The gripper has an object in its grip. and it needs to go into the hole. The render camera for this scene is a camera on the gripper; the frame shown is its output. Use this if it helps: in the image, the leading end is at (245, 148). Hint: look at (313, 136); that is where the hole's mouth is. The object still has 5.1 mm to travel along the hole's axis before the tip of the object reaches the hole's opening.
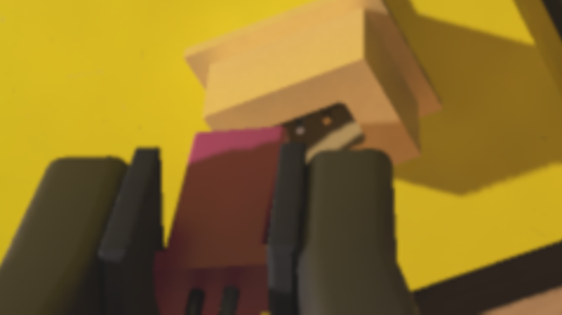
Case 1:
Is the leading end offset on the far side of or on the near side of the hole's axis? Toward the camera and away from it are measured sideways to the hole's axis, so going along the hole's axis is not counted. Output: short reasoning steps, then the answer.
Leading end at (245, 148), hole at (313, 136)
Gap along the axis ≈ 5.1 mm
Pushed straight in, it lands at (249, 109)
Its miss has a component of 23.9 px to the near side
Scale that way ≈ 7.63 px/mm
Offset = 23.9 / 7.63 = 3.1 mm
Final answer: near side

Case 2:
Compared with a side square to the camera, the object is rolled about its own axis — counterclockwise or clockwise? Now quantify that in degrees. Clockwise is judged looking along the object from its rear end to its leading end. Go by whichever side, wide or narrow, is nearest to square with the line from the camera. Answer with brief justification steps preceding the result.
Across its leading end, its midline runs from (199, 151) to (291, 145)
Square to the camera, that would run from (199, 139) to (291, 157)
So it's rolled about 20° counterclockwise
Final answer: 20° counterclockwise

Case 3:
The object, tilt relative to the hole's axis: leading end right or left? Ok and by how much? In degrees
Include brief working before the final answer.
Leading end at (245, 148)
10 mm back along its center line: (227, 231)
If it were straight, that would be at (237, 231)
The difference has a component of 9.8 px left
At about 11.27 px/mm, that's 9.8 / 11.27 = 0.9 mm
Its rear end leans asin(0.9 / 10) = 5° that way, so its leading end points right
Final answer: 5° right

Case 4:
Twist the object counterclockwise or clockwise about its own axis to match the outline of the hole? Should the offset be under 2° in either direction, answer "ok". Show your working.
Across its leading end, its midline runs from (199, 151) to (291, 145)
Matched to the hole, that would run from (204, 160) to (287, 135)
So it's rolled about 15° clockwise
Final answer: counterclockwise

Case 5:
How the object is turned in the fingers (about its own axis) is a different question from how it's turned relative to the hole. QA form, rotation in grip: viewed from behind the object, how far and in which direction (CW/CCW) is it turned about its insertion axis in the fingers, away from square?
8° CCW

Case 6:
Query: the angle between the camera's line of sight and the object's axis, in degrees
46

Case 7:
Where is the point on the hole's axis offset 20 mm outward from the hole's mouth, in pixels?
(306, 304)

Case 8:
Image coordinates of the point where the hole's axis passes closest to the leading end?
(311, 175)
